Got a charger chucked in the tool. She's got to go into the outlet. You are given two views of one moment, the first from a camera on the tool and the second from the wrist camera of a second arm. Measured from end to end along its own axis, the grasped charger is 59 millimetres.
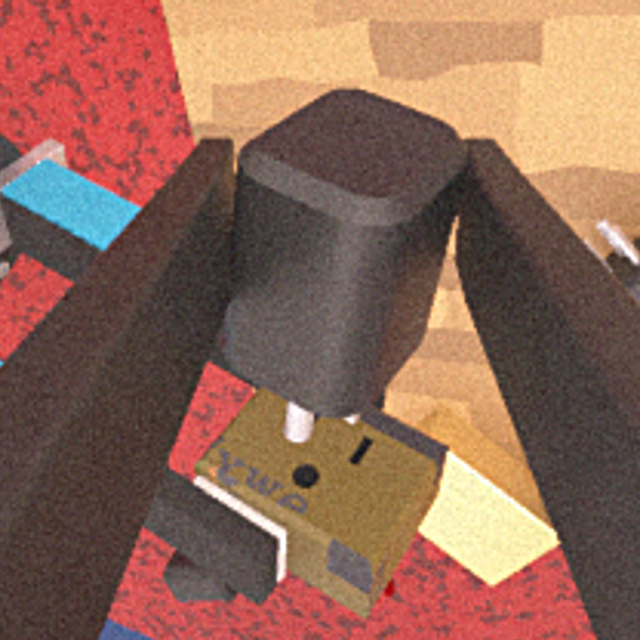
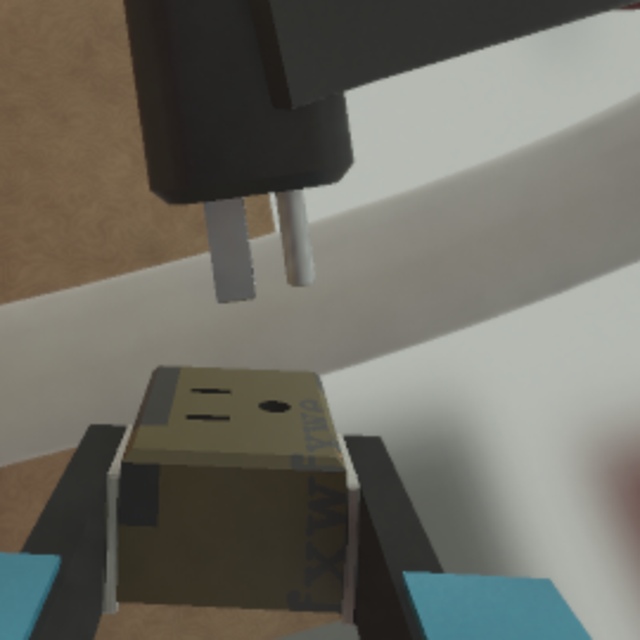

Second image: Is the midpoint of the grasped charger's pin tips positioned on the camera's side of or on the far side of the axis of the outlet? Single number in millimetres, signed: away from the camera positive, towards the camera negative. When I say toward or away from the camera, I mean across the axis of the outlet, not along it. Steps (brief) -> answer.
The second image: tip at (267, 288), outlet at (239, 405)
The first image: tip at (314, 414), outlet at (321, 454)
Let g be the gap along the axis, d the offset away from the second image's camera, and s the offset to the right in the second image
s ≈ 4.0 mm
In the second image it looks 18.7 mm out along the axis: 0.94 g + 0.34 d = 18.7
In the first image it looks -1.7 mm across the axis (right is positive): 0.85 d - 0.52 s = -1.7
Solving: g = 19.7 mm, d = 0.4 mm
=> 0.4
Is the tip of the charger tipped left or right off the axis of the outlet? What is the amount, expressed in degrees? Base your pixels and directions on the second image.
10° right
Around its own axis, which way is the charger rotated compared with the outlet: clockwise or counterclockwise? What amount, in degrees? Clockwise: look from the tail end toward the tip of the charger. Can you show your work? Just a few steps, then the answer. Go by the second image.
Across its tip, its midline runs from (219, 295) to (315, 282)
Matched to the outlet, that would run from (219, 295) to (315, 282)
So it's rolled about 0°
=> 0°
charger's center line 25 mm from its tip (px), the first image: (331, 313)
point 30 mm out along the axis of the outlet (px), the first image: (325, 364)
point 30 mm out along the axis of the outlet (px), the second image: (245, 227)
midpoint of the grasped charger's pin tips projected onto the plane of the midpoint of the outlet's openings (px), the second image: (263, 405)
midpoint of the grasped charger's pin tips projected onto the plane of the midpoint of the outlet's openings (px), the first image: (313, 470)
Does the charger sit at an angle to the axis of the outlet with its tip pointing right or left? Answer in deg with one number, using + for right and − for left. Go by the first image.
-5
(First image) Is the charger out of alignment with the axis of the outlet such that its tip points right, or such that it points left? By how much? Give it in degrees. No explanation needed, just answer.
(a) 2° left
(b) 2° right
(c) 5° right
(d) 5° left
d
